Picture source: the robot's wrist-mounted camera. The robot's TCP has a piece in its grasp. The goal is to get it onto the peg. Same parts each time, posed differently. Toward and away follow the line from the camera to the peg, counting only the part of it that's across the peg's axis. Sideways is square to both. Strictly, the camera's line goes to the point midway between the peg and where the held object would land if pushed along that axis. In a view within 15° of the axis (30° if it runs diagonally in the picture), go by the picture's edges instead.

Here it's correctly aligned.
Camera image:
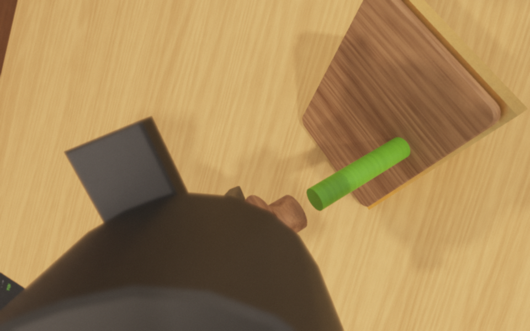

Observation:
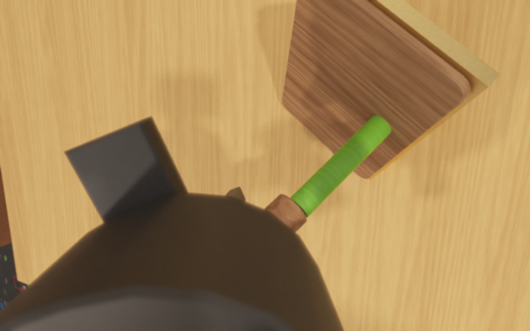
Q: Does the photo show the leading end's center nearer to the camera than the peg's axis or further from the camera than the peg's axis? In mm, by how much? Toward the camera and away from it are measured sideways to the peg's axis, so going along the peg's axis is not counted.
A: 1 mm nearer
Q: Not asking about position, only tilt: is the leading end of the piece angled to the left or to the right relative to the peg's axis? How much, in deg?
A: 1° right
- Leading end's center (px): [293, 207]
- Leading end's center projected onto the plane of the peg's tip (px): [295, 205]
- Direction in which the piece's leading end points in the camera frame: [0.72, -0.64, 0.28]

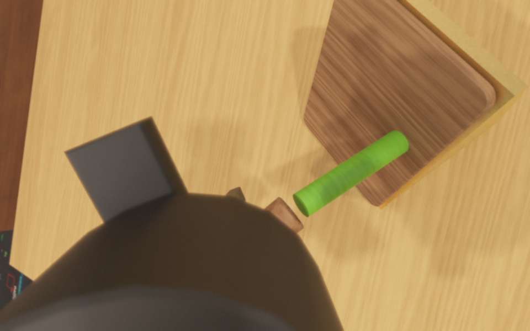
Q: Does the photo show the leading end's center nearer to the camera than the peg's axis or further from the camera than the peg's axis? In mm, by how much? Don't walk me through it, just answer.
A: 0 mm
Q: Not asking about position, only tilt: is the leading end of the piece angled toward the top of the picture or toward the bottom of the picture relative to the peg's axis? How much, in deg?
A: 6° up
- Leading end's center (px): [291, 211]
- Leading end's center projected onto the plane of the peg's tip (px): [300, 205]
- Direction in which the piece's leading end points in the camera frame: [0.77, -0.64, -0.05]
